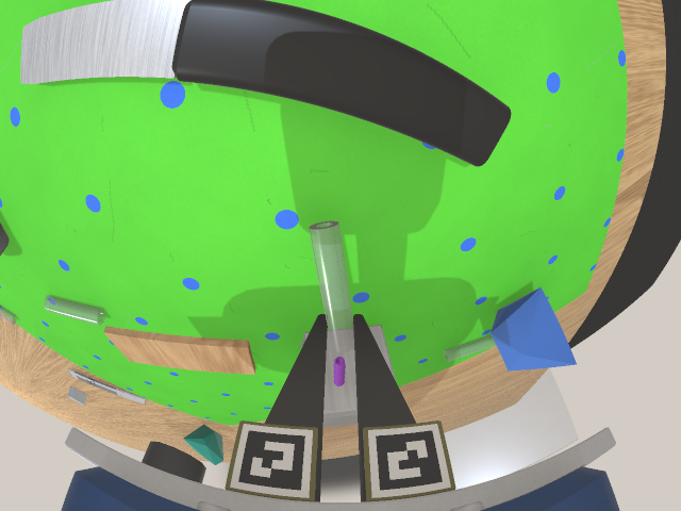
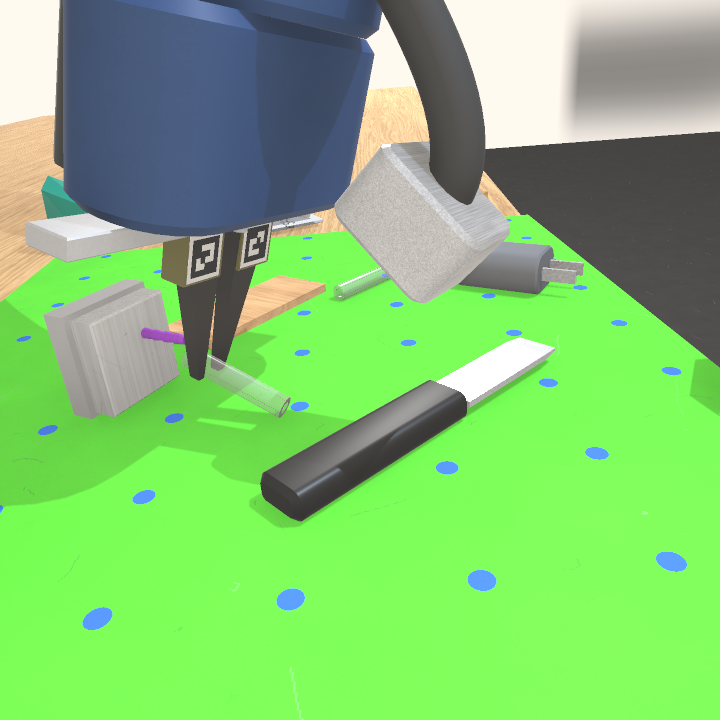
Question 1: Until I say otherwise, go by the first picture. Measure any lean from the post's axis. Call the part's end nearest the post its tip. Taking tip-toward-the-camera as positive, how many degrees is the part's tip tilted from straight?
22.8 degrees

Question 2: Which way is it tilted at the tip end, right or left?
right

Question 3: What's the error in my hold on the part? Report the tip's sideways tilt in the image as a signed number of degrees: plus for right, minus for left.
9.1°

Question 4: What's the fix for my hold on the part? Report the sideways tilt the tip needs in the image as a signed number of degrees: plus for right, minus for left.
-9.1°

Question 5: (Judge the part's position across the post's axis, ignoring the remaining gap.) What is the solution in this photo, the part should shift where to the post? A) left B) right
A

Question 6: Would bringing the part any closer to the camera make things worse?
No

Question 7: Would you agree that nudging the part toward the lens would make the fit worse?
No

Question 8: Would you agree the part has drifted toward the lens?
No
